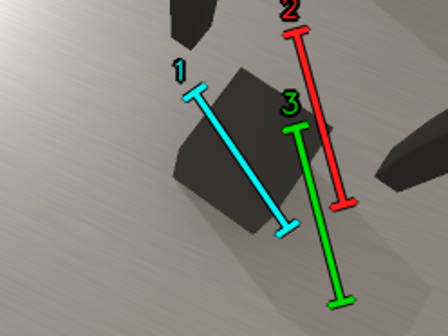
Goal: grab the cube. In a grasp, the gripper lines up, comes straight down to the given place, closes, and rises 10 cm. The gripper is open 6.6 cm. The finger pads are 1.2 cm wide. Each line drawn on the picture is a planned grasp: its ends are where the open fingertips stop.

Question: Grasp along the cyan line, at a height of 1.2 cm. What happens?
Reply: It's held firmly, and lifts cleanly.
